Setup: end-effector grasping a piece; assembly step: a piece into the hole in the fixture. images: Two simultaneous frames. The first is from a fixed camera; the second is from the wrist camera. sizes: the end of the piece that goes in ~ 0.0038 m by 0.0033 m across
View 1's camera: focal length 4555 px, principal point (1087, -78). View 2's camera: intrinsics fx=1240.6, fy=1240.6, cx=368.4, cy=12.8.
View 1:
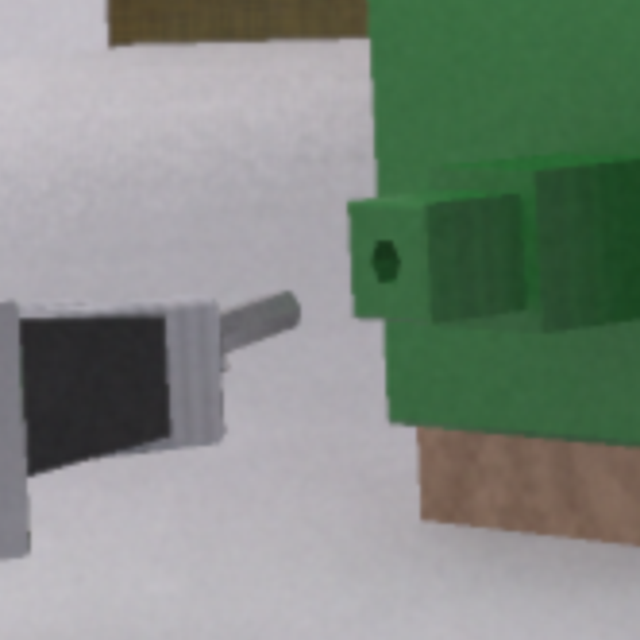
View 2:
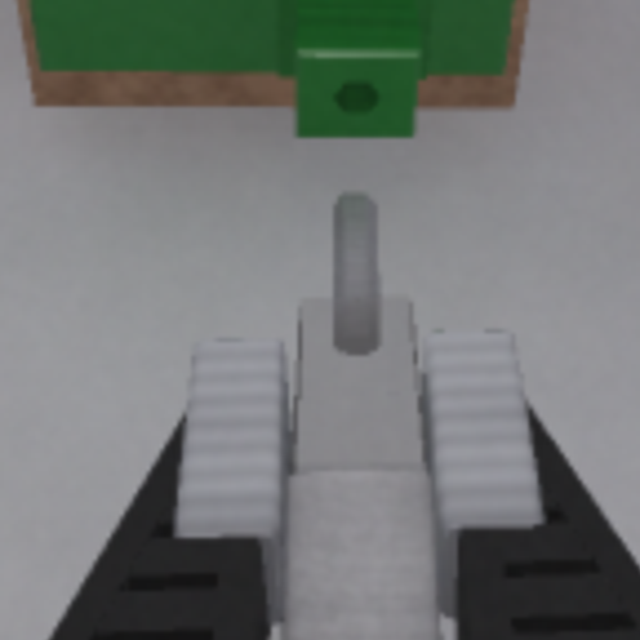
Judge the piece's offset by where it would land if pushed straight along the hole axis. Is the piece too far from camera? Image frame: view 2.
Yes

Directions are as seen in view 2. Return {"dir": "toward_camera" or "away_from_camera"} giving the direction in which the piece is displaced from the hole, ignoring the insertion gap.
{"dir": "away_from_camera"}

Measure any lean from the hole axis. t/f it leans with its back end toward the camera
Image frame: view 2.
false

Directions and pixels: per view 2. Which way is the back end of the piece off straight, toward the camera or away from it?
Away from the camera, by 11°.

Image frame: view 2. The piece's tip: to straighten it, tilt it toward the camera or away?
Away, by 11°.
